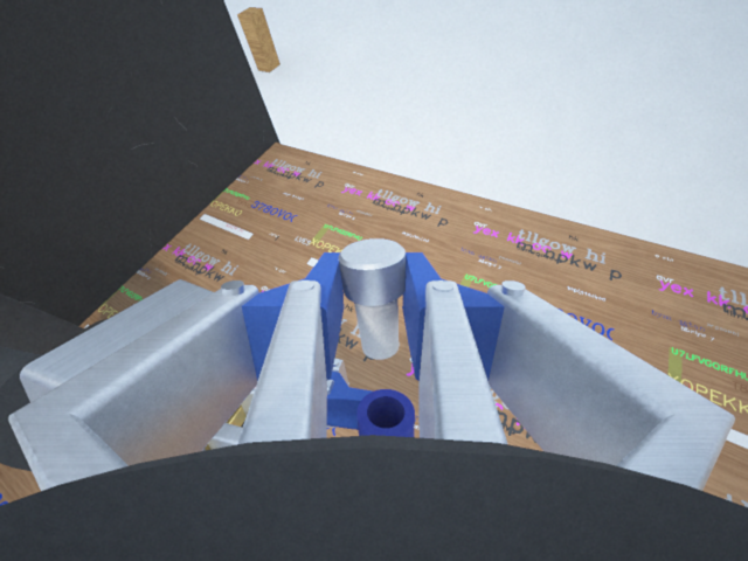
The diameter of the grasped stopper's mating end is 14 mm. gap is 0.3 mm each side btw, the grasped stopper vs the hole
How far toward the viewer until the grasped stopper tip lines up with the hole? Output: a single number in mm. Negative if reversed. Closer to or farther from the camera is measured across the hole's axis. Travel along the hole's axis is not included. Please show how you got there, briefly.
Tip at (380, 346), hole at (385, 411)
Gap along the axis ≈ 29.4 mm
Pushed straight in, it lands at (382, 404)
Its miss has a component of 7.2 px away from the viewer
Scale that way ≈ 2.13 px/mm
Offset = 7.2 / 2.13 = 3.4 mm
=> 3.4
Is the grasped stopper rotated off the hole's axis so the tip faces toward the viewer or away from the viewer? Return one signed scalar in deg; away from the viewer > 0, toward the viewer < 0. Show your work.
If it were straight, the grasped stopper would be seen about 50° from end-on
It's seen about 48° from end-on
Its tail end leans 50 - 48 = 2° toward the viewer, so its tip points away from the viewer
=> 2
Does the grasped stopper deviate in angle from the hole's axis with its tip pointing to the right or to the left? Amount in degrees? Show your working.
Tip at (380, 346)
30 mm back along its center line: (373, 271)
If it were straight, that would be at (378, 269)
The difference has a component of 5.1 px to the left
At about 3.28 px/mm, that's 5.1 / 3.28 = 1.6 mm
Its tail end leans asin(1.6 / 30) = 3° that way, so its tip points to the right
=> Right, 3°
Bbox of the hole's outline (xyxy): [367, 396, 404, 428]
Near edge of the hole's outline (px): (386, 428)
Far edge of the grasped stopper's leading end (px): (380, 334)
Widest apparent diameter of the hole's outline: 38 px
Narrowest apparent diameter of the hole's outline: 32 px
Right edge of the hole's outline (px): (404, 411)
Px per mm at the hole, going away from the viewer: 2.2
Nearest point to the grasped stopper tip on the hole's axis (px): (384, 352)
